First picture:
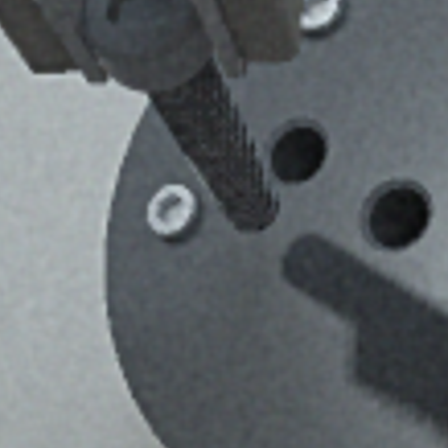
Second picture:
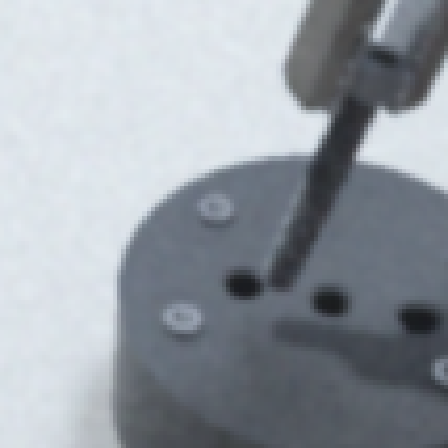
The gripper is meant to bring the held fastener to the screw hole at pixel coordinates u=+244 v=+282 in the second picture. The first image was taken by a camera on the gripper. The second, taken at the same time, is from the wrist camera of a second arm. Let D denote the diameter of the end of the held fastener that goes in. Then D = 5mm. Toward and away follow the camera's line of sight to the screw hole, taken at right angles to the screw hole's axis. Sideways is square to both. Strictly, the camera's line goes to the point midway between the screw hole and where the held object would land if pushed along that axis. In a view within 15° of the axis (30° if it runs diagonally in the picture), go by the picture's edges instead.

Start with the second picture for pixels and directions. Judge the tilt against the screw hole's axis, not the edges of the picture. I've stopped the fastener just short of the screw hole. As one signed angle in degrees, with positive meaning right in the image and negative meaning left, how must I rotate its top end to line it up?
-13°
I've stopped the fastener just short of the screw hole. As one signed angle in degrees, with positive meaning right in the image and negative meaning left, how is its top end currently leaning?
13°
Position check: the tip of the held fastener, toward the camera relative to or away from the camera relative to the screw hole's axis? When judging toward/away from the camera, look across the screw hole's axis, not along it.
toward
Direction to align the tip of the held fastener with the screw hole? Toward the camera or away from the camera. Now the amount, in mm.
away, 6.6 mm
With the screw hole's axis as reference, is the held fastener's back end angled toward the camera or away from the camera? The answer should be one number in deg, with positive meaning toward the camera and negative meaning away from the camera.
-7
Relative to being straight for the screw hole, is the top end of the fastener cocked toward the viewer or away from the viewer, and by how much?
Away from the viewer, 7°
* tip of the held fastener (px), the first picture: x=252, y=205
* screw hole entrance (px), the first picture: x=295, y=152
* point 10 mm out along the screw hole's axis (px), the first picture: x=244, y=105
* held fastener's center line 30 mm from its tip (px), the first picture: x=158, y=36
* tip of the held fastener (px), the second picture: x=277, y=280
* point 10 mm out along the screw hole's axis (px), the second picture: x=252, y=227
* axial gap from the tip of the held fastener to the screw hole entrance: 7.6 mm
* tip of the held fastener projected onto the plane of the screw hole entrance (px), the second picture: x=270, y=321
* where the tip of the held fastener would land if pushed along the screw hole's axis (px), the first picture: x=291, y=236
